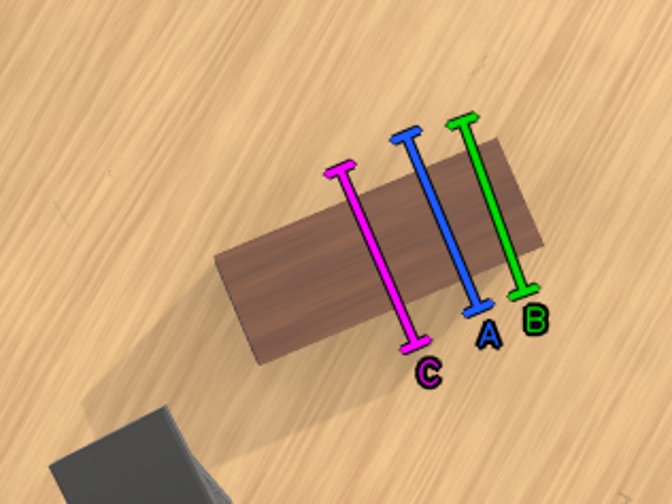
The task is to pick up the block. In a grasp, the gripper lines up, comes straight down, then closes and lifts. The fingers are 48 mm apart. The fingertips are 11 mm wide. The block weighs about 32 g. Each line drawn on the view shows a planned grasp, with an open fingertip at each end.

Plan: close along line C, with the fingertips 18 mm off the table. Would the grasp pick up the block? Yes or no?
Yes
